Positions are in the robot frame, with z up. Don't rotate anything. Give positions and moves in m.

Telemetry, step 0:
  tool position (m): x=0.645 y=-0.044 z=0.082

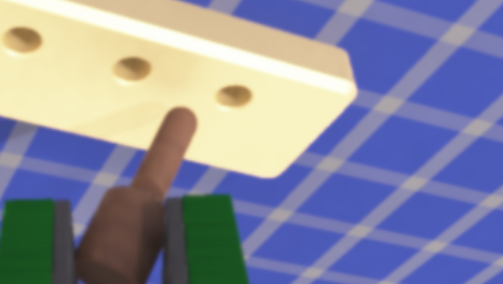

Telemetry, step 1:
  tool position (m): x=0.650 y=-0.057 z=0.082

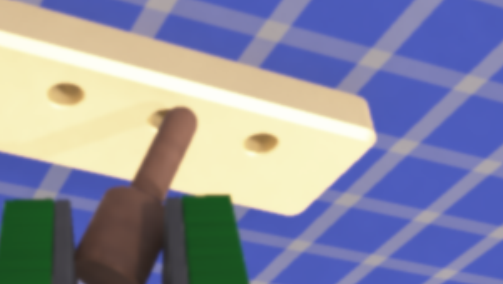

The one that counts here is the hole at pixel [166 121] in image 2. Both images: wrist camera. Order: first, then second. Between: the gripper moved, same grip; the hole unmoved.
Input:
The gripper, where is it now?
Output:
x=0.650 y=-0.057 z=0.082
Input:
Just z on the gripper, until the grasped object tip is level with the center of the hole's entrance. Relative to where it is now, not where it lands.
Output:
x=0.000 y=0.000 z=-0.003
